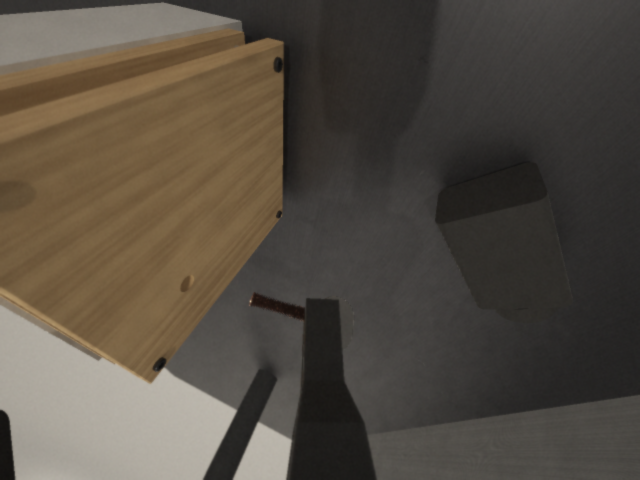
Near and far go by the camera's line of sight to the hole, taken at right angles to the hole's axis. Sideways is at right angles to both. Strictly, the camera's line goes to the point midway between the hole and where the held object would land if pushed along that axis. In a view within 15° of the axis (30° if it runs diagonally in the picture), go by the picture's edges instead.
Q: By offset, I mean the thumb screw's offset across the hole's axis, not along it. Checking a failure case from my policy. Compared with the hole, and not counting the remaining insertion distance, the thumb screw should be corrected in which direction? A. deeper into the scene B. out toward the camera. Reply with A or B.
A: B
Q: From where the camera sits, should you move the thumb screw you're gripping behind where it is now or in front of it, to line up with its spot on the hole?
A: In front
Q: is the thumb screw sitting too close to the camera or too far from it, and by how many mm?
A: too far from the camera, 2 mm
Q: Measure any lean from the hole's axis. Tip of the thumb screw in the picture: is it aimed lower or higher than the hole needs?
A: lower
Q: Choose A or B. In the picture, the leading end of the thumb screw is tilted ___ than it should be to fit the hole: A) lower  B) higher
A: A
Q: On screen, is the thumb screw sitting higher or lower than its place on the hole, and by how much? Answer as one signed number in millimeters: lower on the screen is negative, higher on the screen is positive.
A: +4 mm
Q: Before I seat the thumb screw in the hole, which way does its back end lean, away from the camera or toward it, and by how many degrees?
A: Away from the camera, by 13 degrees.
